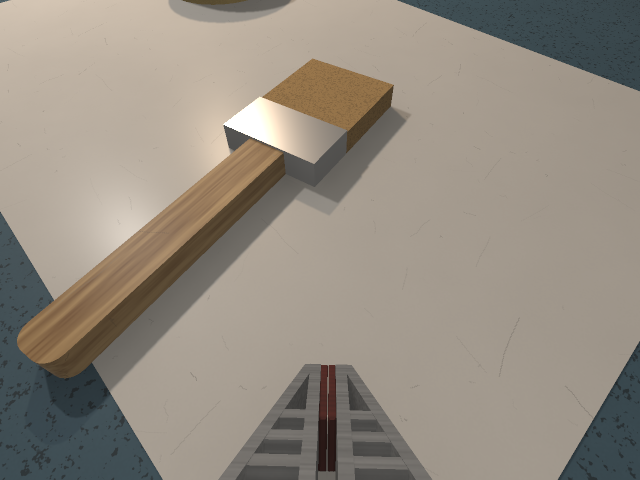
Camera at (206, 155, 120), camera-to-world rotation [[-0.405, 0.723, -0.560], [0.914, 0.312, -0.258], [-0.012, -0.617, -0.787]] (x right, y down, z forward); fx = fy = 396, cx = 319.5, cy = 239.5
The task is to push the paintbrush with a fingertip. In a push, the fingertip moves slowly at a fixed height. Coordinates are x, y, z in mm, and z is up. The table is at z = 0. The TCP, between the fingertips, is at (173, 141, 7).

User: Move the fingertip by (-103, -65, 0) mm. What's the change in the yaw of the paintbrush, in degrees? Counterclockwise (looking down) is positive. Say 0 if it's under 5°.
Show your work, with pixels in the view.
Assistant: The push goes from (327, 387) to (285, 125).
In the view, it goes mostly up.
The center of mass is at (267, 155).
The push's line passes right of the center of mass.
Pushing up, right of the center of mass, turns it counterclockwise.
Answer: 12

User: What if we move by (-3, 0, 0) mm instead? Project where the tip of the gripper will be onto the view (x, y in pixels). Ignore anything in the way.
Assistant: (331, 378)
